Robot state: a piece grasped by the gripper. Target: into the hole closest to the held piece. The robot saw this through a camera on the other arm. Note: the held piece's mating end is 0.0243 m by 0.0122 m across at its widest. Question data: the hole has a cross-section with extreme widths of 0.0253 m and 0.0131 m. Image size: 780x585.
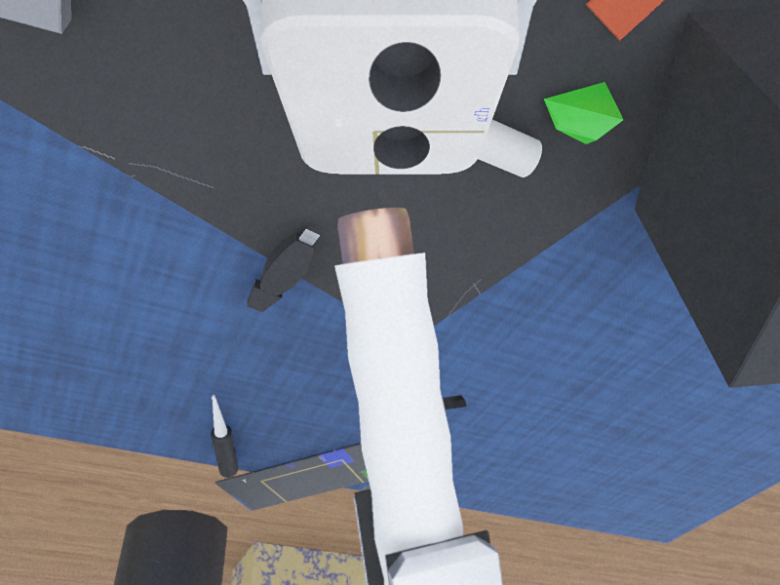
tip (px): (372, 215)
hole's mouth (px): (404, 80)
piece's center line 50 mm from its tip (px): (412, 500)
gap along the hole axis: 26.5 mm
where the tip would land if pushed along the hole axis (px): (372, 71)
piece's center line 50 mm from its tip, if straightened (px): (370, 523)
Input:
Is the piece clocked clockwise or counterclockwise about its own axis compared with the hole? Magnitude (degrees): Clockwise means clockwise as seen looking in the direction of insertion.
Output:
clockwise, 2°
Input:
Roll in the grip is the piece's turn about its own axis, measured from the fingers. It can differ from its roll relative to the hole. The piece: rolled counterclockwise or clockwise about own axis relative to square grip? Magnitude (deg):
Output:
counterclockwise, 10°
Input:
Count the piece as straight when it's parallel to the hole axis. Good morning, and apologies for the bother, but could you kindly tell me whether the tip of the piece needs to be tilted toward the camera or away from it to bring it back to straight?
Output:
Away
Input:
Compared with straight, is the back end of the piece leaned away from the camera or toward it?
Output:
Away from the camera
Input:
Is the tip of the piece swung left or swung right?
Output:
It's swung left.
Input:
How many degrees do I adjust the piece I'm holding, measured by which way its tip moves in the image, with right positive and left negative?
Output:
8°
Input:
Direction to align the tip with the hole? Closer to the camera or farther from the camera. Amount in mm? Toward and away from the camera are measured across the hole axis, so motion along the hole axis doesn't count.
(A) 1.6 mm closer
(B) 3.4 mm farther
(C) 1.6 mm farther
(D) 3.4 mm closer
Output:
B
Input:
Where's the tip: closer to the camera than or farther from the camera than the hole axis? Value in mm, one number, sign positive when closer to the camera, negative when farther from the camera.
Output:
+3.4
